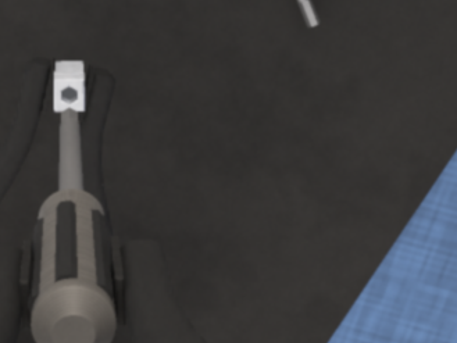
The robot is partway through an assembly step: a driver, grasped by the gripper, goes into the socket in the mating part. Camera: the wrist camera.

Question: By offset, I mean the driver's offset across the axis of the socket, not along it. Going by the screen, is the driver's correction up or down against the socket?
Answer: The correction is down on the screen.
